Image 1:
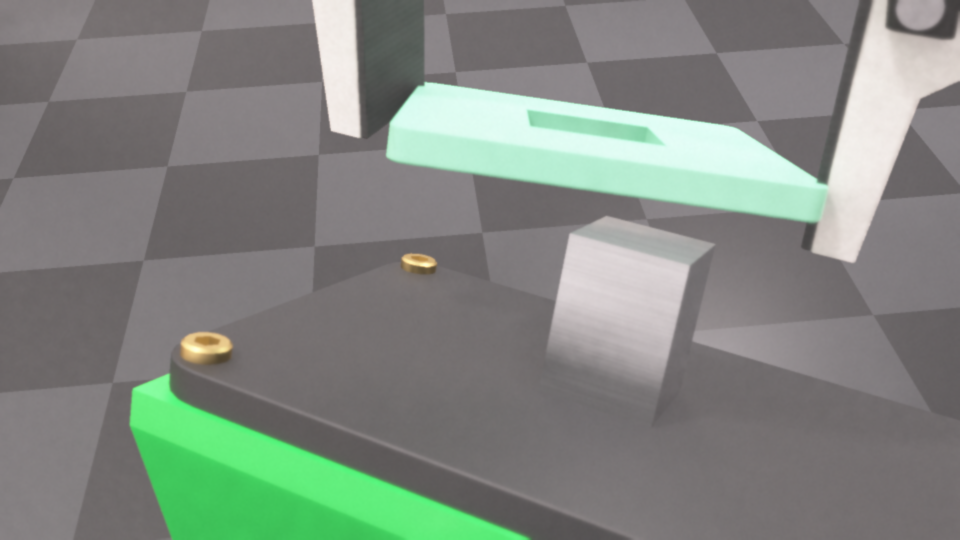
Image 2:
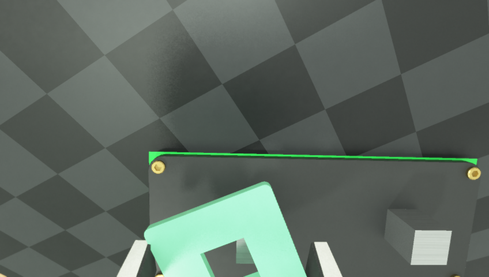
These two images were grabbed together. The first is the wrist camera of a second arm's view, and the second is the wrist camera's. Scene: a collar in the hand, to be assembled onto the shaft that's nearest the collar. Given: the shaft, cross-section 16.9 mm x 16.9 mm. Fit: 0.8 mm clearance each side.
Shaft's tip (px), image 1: (645, 238)
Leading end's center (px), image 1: (587, 155)
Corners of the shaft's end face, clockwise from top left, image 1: (569, 233), (606, 215), (715, 244), (689, 265)
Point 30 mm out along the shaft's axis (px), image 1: (693, 23)
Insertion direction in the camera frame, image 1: [-0.17, 0.95, 0.28]
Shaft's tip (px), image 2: (255, 246)
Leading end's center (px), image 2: (231, 259)
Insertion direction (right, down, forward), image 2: [-0.03, -0.16, 0.99]
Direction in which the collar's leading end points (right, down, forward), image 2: [-0.01, -0.17, 0.99]
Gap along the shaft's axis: 9.6 mm
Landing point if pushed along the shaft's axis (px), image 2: (231, 246)
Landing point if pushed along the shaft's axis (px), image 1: (574, 220)
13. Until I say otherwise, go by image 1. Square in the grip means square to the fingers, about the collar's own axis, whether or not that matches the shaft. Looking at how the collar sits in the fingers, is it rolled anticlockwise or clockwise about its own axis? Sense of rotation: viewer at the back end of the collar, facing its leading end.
Anticlockwise
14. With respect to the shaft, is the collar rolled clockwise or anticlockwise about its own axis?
Anticlockwise
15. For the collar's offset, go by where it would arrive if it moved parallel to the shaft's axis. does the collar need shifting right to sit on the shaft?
yes
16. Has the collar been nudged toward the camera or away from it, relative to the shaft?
Away from it
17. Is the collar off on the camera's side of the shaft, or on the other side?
the other side
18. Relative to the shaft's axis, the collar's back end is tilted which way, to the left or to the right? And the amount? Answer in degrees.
Left, 1°
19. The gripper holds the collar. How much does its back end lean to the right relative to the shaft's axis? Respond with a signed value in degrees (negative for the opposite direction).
-1
